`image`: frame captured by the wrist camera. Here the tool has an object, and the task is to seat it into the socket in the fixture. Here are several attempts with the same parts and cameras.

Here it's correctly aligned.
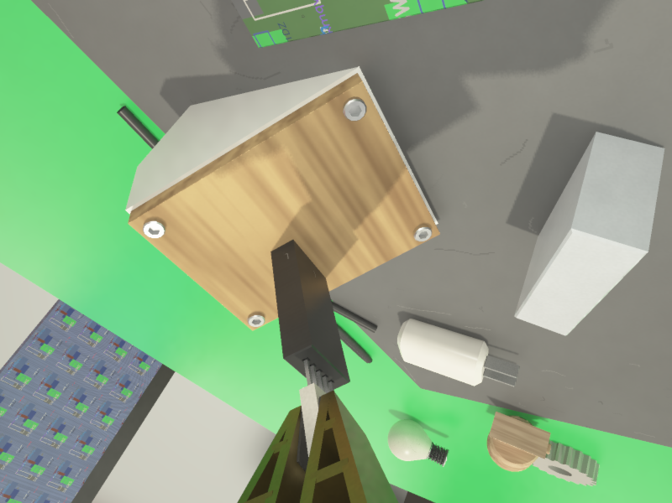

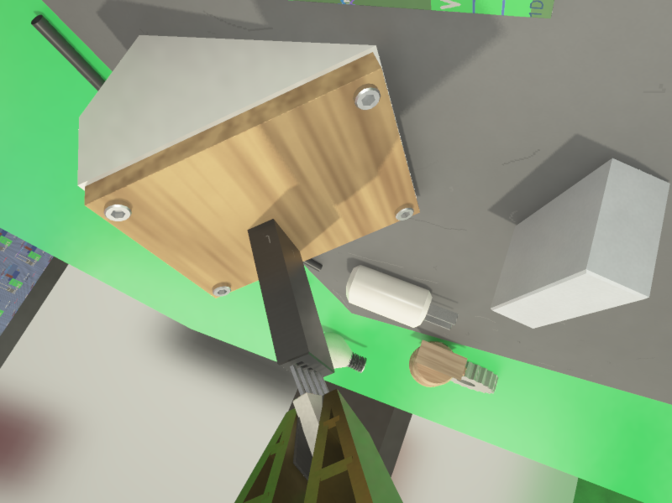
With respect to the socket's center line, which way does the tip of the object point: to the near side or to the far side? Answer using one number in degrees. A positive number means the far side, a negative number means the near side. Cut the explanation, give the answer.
3
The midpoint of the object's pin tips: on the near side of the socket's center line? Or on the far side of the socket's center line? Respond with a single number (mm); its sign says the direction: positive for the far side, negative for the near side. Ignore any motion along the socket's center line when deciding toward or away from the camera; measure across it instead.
-2.2
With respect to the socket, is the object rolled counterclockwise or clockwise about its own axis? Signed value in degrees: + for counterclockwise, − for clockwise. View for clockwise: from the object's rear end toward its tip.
12
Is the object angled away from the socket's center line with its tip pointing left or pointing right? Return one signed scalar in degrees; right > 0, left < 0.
-7
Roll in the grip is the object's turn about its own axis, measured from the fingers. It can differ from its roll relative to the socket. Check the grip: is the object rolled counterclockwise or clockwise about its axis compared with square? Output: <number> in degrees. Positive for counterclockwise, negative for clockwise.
6
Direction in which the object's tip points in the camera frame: [-0.38, -0.74, 0.55]

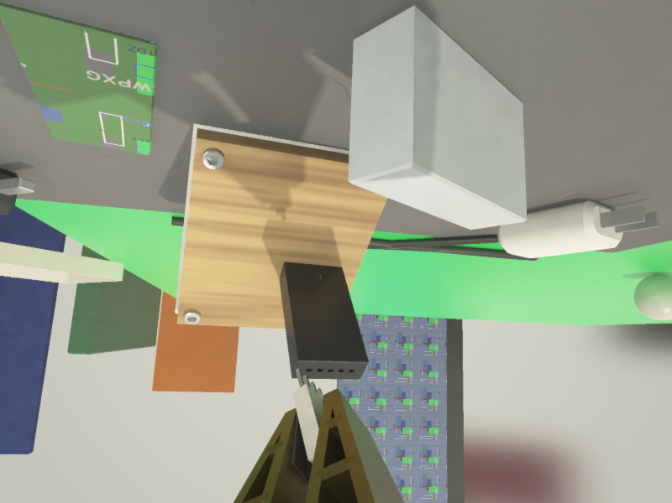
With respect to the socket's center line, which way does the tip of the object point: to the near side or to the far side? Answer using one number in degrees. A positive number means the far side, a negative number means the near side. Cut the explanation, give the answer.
13
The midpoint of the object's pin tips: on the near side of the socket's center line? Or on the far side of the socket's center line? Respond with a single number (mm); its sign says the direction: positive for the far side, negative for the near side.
-8.1
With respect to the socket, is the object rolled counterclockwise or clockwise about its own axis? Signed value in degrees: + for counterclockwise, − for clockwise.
-43
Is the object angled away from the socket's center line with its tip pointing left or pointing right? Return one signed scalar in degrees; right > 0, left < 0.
-5
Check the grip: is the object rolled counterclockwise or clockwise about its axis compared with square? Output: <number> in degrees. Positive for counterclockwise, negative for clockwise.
3
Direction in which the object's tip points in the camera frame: [-0.25, -0.44, 0.87]

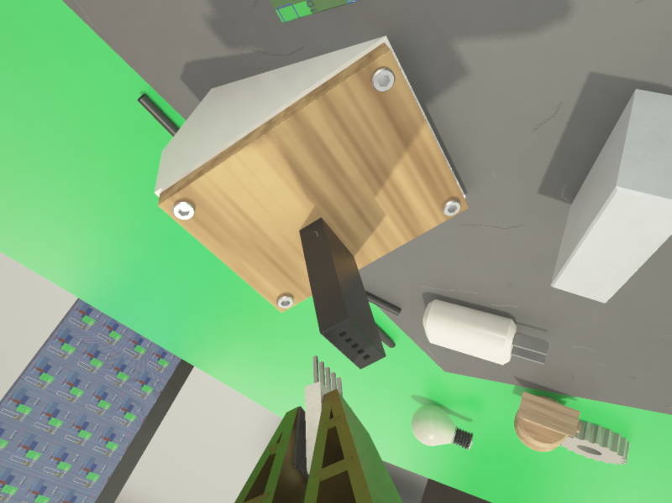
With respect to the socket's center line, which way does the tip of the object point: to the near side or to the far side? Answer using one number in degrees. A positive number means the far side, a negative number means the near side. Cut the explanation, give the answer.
-3
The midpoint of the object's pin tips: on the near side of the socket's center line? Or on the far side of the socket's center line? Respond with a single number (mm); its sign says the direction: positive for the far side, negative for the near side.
3.1
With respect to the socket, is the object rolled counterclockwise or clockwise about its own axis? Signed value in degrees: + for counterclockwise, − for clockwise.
-2
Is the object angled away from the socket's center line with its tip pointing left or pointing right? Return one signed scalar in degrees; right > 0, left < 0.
7
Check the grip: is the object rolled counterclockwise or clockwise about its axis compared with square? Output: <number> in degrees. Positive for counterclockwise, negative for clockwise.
0
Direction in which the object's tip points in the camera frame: [-0.07, -0.71, 0.70]

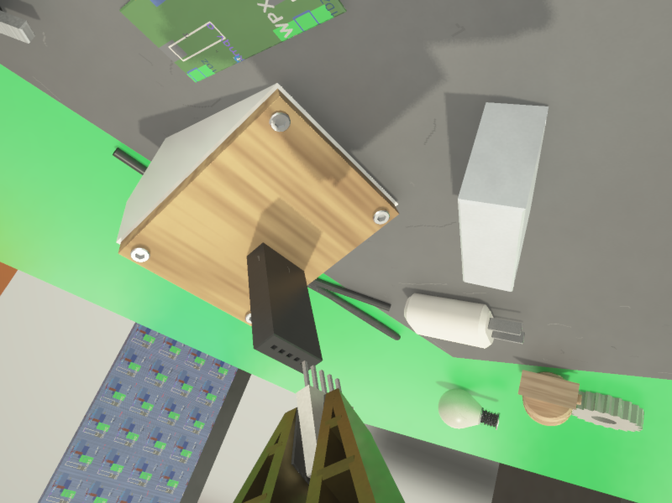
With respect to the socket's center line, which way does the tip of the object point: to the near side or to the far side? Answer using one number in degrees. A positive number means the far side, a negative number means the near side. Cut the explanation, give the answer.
-1
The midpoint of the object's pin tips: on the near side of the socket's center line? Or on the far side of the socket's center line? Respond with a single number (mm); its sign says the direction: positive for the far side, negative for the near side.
-11.6
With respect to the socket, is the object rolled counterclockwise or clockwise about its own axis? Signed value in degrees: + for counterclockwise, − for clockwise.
0
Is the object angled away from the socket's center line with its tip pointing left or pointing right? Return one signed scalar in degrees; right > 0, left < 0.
2
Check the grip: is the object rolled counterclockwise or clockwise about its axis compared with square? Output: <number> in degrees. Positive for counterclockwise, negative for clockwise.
12
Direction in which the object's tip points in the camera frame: [-0.16, -0.66, 0.74]

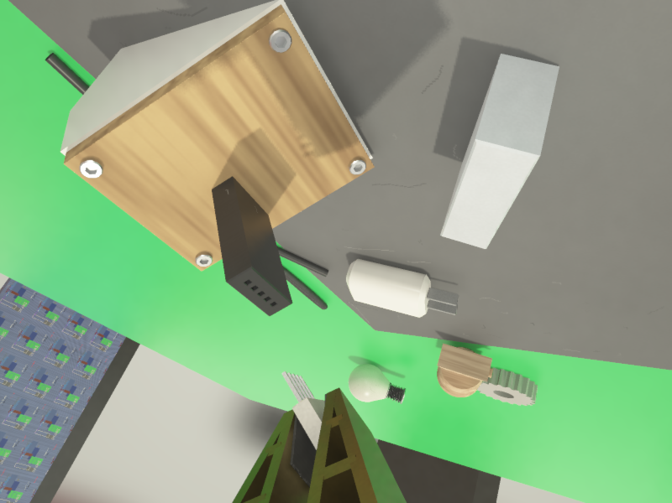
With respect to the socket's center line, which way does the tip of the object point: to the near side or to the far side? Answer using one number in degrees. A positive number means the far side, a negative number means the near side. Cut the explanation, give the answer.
-15
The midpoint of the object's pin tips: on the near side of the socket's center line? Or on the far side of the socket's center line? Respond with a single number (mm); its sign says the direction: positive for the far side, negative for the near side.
4.3
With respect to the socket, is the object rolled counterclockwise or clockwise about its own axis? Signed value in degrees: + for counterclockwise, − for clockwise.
-5
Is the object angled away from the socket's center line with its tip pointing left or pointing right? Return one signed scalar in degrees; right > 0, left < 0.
-17
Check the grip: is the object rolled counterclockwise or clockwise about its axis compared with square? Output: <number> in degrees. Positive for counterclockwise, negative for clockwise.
-8
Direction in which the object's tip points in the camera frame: [-0.54, -0.74, 0.40]

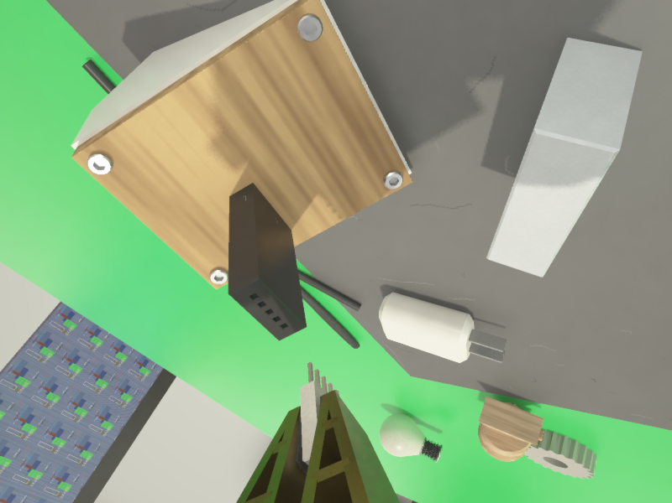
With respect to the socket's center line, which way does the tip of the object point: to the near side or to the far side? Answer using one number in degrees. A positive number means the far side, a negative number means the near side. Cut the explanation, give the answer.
8
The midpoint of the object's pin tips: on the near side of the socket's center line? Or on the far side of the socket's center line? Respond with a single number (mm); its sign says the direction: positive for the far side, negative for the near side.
24.3
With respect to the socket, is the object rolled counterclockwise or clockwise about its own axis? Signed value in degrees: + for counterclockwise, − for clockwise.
3
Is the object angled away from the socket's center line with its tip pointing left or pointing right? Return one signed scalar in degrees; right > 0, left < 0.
4
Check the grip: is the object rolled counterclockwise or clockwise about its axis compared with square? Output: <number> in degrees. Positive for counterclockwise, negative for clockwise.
3
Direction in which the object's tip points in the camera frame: [-0.10, -0.52, 0.85]

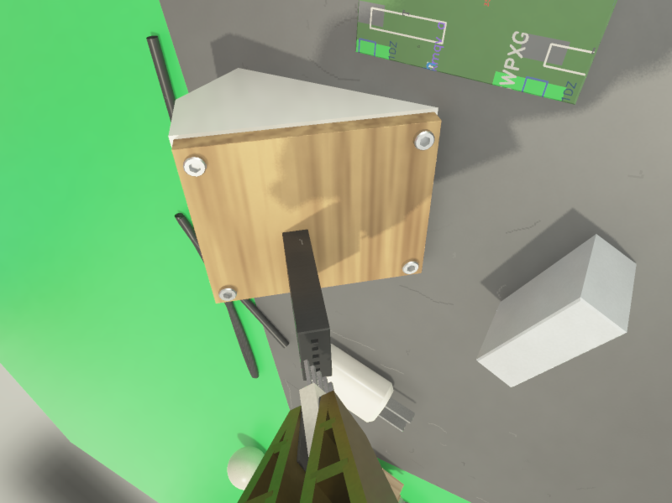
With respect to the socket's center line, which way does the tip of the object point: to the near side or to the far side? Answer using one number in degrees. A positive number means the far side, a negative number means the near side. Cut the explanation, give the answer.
0
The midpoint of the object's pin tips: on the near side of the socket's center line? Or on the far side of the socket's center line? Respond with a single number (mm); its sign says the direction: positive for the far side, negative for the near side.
0.2
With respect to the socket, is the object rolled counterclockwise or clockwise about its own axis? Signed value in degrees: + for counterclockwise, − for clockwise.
27
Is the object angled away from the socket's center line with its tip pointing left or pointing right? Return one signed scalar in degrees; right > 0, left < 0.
0
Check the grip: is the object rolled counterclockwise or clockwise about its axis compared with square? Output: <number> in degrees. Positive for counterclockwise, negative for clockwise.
0
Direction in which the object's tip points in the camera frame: [-0.18, -0.64, 0.74]
